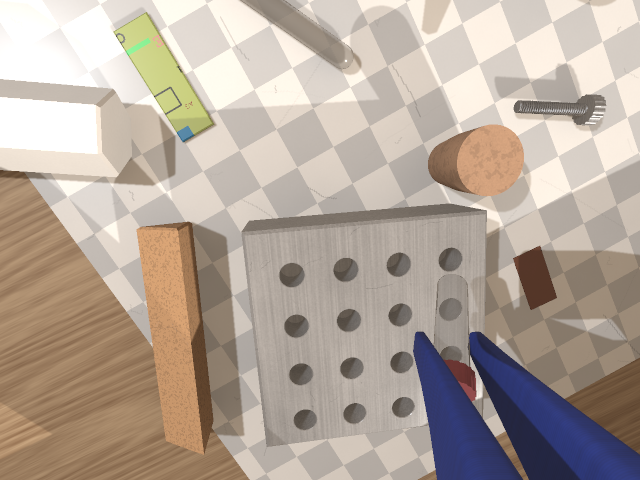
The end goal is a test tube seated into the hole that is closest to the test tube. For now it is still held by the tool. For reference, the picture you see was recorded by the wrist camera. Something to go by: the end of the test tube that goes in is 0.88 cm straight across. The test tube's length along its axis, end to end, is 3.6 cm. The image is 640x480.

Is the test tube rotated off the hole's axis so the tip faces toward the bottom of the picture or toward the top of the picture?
up

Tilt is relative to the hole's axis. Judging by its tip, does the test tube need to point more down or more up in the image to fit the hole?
down

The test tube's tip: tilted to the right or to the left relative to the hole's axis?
right

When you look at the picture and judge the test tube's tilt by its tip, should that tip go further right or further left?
The tip should go further left.

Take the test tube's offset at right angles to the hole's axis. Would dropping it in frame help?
Yes

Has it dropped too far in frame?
No
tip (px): [452, 283]
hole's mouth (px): [398, 264]
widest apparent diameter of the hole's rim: 25 px
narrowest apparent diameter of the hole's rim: 23 px
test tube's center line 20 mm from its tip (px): [451, 336]
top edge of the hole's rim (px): [399, 252]
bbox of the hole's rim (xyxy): [386, 252, 410, 276]
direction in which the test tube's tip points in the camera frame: [0.28, -0.62, 0.73]
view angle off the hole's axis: 23°
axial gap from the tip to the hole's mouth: 45 mm
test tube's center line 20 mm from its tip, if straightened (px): [488, 306]
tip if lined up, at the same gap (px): [444, 300]
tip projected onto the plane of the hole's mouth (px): [404, 252]
